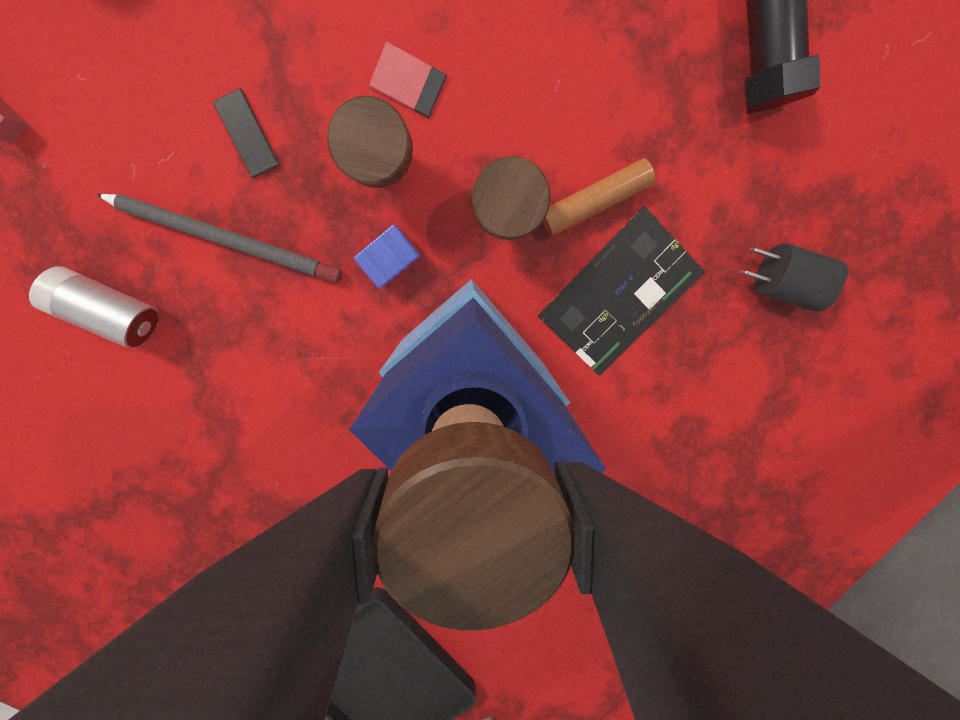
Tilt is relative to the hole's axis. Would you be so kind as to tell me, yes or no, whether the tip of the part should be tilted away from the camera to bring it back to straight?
Yes

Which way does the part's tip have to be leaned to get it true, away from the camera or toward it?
Away

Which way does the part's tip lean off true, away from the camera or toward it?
Toward

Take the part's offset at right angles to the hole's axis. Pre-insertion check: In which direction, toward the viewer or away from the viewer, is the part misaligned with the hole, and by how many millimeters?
Away from the viewer, 1.2 mm

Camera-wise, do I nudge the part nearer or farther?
nearer

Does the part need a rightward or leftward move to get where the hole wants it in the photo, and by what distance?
Rightward, 1.5 mm

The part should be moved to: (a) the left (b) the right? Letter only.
b

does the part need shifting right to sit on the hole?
yes
